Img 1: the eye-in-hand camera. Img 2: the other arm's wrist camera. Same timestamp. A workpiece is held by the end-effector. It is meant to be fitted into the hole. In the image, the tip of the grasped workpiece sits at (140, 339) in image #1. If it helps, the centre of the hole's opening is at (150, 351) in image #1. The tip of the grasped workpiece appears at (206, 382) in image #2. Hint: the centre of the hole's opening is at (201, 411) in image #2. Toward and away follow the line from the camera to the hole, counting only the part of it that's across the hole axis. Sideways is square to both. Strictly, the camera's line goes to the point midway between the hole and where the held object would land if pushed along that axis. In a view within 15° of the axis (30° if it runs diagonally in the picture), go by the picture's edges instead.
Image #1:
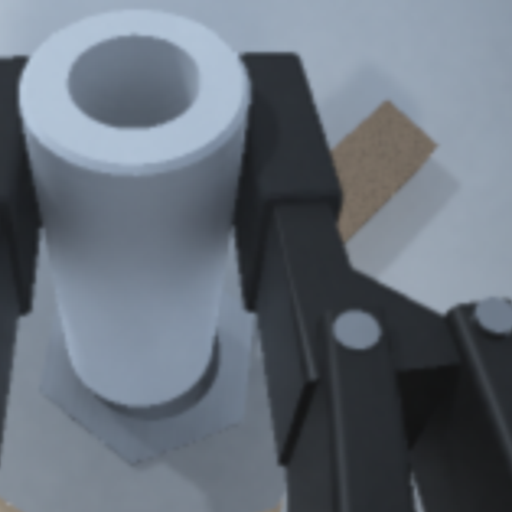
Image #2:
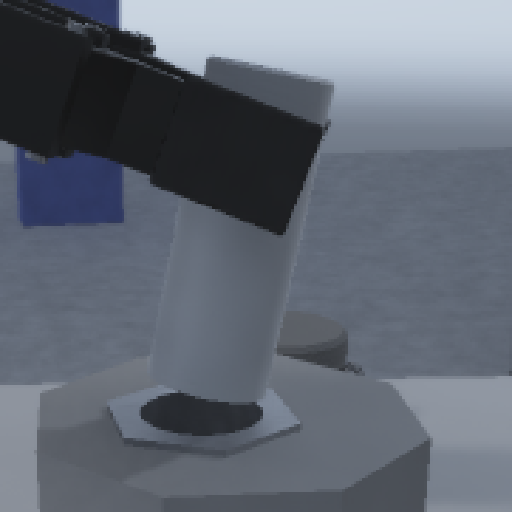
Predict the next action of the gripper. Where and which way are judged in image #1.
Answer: Tilt the workpiece's top 8.8° right and 7.7° closer to the camera, pivoting on its tip. Move the workpiece 2.8 mm right. Then push it straight in.
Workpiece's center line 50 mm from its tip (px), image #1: (136, 191)
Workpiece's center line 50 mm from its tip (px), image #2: (250, 172)
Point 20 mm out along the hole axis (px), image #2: (202, 331)
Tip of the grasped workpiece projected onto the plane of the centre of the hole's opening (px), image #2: (206, 408)
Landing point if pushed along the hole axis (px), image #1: (137, 348)

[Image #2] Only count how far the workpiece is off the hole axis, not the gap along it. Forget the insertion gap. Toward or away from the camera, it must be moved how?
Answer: Toward the camera

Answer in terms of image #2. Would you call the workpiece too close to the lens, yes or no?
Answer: No
